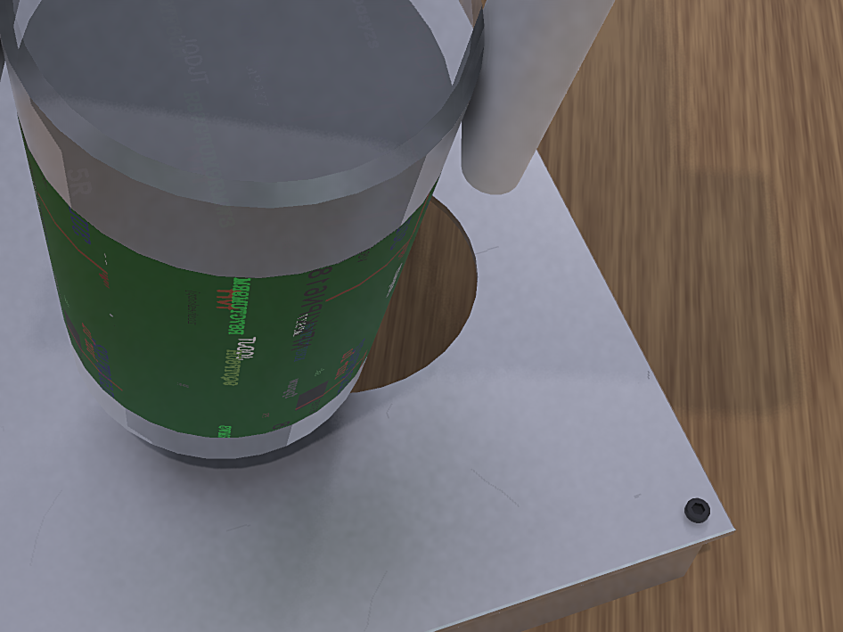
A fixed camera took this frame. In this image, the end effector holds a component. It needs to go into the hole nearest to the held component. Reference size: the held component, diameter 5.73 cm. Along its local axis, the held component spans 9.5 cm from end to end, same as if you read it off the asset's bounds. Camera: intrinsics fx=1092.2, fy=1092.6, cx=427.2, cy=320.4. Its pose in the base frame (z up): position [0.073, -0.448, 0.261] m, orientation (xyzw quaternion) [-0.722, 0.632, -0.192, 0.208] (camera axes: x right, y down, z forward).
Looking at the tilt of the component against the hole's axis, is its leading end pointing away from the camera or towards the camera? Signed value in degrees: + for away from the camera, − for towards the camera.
10
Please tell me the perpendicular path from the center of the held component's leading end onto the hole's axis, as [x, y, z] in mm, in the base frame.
[22.8, -18.5, 0.0]
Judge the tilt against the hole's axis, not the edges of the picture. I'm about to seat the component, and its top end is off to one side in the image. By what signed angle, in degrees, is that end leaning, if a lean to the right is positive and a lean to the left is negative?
9°
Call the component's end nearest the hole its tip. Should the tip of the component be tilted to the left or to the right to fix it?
The tip should be tilted to the right.
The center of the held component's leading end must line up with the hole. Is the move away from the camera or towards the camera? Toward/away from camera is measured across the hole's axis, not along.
away
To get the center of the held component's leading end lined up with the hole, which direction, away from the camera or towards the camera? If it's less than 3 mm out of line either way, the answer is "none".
away
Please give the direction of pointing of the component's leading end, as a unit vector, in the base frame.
[0.11, 0.21, -0.97]
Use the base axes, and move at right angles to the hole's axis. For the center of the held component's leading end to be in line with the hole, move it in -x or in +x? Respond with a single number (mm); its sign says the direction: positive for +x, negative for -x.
22.8
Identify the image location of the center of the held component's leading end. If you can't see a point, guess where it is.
(223, 320)
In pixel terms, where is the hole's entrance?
(340, 273)
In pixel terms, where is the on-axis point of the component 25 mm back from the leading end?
(228, 261)
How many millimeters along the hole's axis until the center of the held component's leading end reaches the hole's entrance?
12.5 mm
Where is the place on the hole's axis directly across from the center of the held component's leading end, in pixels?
(337, 238)
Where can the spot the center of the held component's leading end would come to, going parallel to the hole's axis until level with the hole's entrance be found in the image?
(231, 353)
